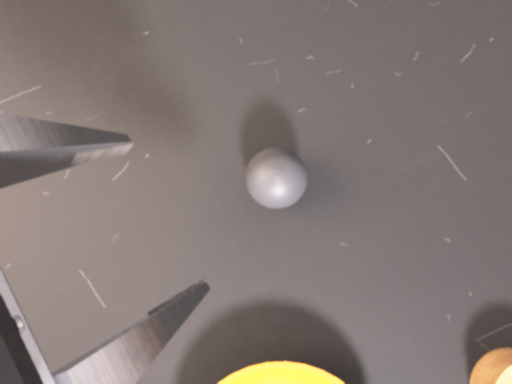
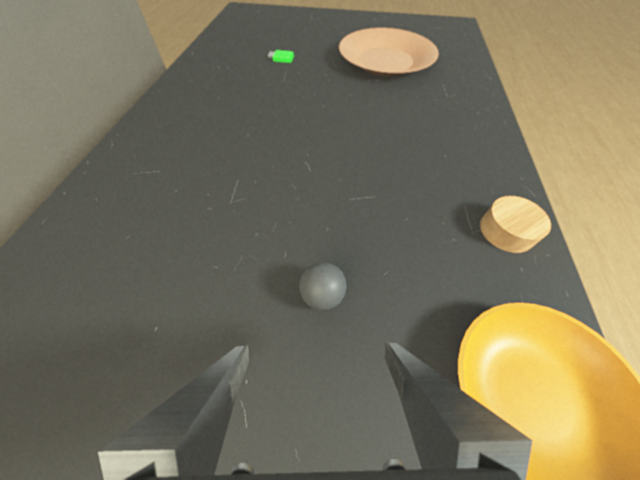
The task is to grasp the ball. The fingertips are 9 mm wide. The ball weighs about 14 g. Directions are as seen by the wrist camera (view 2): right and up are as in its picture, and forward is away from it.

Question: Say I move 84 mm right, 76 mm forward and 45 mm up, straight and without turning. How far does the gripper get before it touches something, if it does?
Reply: All the way

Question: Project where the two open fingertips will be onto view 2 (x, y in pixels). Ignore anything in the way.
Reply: (385, 253) and (471, 251)

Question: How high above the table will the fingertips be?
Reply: 29 mm
